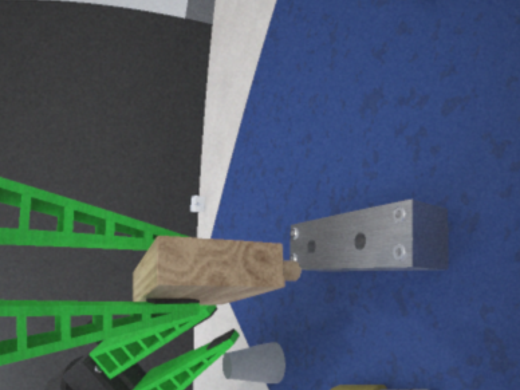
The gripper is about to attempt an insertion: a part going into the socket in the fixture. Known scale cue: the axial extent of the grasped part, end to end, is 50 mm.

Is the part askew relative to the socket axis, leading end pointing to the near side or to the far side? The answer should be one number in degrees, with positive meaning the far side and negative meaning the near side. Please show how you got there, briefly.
If it were straight, the part would be seen about 62° from end-on
It's seen about 62° from end-on
Its back end leans 62 - 62 = 0°
=> 0
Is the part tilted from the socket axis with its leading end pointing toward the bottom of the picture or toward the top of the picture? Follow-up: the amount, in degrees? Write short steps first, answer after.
Leading end at (271, 279)
30 mm back along its center line: (196, 278)
If it were straight, that would be at (196, 277)
The difference has a component of 1.0 px toward the bottom of the picture
At about 2.78 px/mm, that's 1.0 / 2.78 = 0.4 mm
Its back end leans asin(0.4 / 30) = 1° that way, so its leading end points toward the top of the picture
=> Up, 1°
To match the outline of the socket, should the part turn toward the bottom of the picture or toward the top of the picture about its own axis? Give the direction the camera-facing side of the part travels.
Down
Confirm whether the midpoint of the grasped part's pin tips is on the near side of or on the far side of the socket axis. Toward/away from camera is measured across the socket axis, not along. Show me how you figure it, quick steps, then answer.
Leading end at (271, 279), socket at (333, 244)
Gap along the axis ≈ 39.8 mm
Pushed straight in, it lands at (350, 282)
Its miss has a component of 19.0 px to the near side
Scale that way ≈ 1.33 px/mm
Offset = 19.0 / 1.33 = 14.3 mm
=> Near side
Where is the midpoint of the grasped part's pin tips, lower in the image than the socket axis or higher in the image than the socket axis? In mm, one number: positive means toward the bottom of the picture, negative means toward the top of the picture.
17.1
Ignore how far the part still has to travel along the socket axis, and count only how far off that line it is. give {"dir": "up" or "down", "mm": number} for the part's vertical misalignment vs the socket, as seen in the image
{"dir": "down", "mm": 17.1}
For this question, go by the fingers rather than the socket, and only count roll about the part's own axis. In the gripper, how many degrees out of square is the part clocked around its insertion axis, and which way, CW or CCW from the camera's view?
10° CCW
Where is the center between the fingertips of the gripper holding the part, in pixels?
(194, 277)
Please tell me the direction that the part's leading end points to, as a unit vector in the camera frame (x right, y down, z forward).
[0.91, 0.03, 0.41]
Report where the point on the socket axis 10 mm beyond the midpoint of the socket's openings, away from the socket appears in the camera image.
(316, 242)
